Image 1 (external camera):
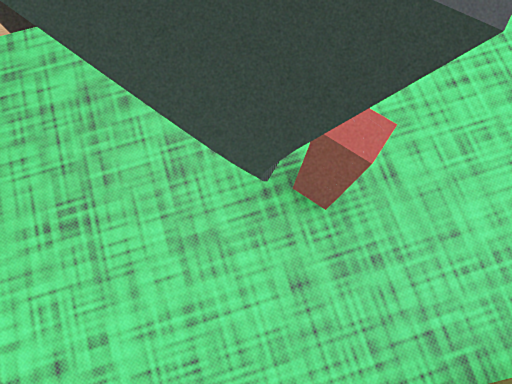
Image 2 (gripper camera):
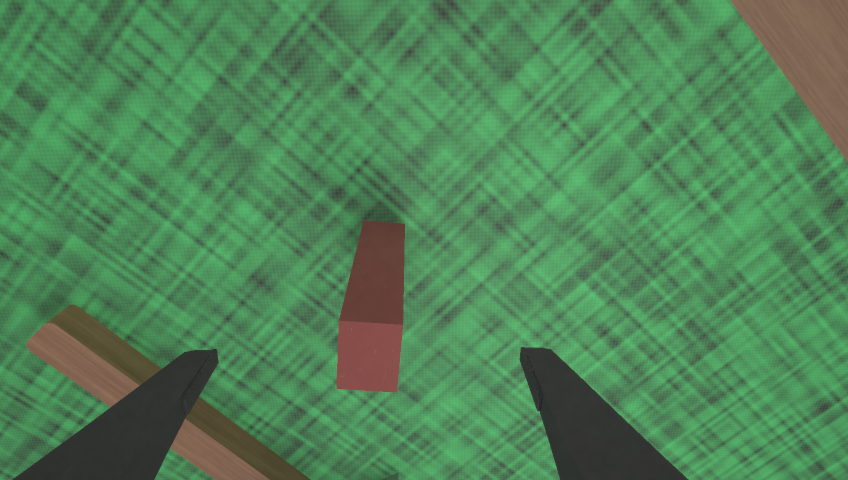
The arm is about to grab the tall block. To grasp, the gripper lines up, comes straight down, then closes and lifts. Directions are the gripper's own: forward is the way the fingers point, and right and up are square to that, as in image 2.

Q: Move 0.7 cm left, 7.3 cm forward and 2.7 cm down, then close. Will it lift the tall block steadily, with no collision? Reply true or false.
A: true

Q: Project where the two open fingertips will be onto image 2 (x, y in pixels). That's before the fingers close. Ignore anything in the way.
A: (271, 307) and (462, 306)

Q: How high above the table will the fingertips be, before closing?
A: 4.6 cm
